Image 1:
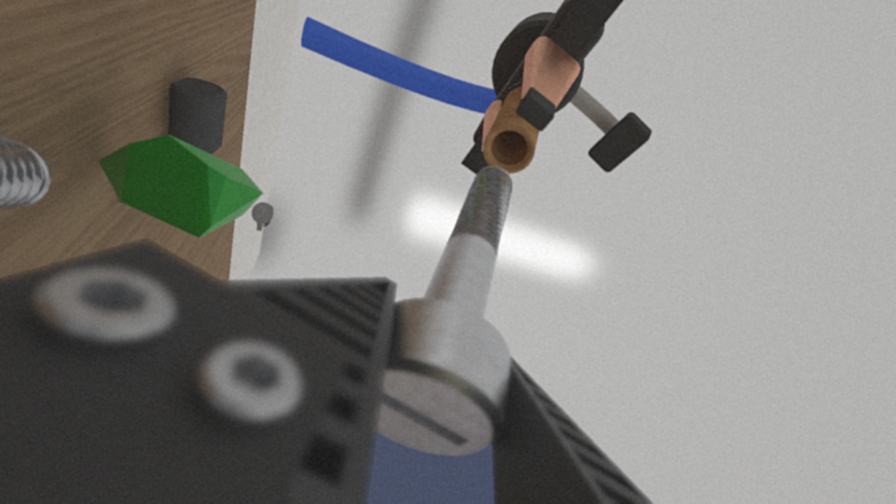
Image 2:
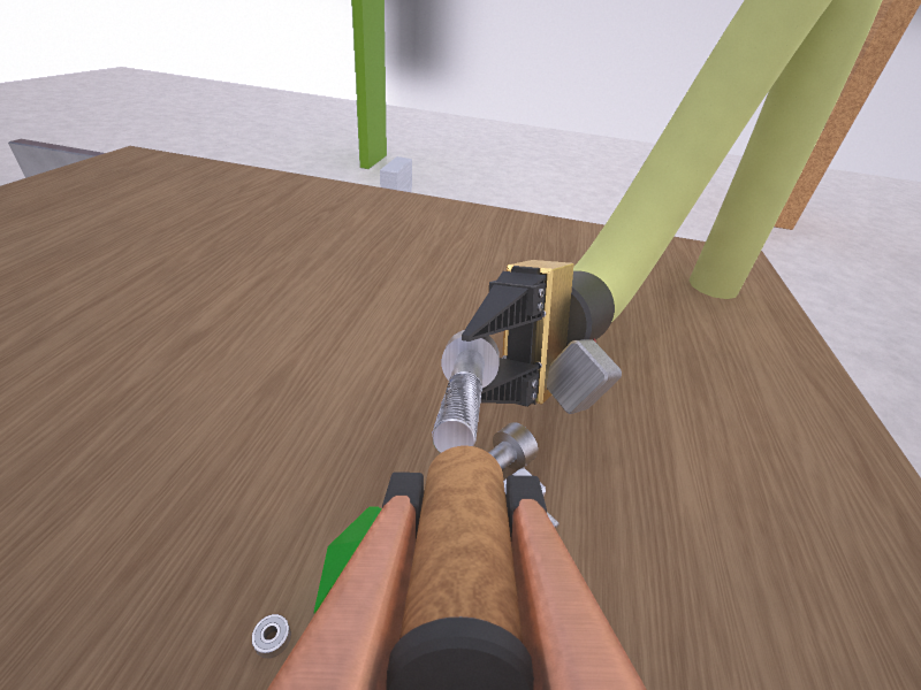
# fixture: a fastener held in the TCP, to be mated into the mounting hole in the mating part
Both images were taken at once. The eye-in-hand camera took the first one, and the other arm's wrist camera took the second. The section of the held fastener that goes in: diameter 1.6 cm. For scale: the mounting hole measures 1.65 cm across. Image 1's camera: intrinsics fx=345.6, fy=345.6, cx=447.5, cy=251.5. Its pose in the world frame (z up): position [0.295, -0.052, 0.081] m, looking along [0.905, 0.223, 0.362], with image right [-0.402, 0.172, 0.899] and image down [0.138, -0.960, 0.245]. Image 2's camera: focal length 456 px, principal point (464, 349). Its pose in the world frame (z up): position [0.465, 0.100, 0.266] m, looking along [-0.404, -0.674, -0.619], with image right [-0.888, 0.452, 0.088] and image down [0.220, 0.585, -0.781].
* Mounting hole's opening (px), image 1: (508, 150)
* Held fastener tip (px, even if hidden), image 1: (493, 183)
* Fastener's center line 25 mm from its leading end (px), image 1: (483, 214)
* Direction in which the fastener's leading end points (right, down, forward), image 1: [0.24, -0.59, 0.77]
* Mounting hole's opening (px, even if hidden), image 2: (465, 479)
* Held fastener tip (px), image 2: (453, 439)
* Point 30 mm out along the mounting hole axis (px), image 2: (466, 432)
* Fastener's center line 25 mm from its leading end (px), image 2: (459, 409)
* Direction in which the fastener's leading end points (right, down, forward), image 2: [-0.08, 0.29, -0.95]
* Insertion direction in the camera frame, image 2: [-0.02, 0.30, -0.95]
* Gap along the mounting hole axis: 25 mm
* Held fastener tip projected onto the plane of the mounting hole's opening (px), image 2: (450, 478)
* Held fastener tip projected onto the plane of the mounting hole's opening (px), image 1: (502, 157)
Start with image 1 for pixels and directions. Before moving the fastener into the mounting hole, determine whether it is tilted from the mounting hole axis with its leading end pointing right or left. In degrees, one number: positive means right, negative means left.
-1
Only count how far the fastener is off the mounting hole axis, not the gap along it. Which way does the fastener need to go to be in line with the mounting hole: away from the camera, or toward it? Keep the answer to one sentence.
It needs to go toward the camera.
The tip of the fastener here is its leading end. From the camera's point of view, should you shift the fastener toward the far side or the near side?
The near side
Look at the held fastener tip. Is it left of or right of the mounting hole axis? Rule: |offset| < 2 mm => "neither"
neither
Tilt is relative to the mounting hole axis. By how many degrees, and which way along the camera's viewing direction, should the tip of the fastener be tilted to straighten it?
4° toward the camera
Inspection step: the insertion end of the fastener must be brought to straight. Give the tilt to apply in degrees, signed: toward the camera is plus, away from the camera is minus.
4°
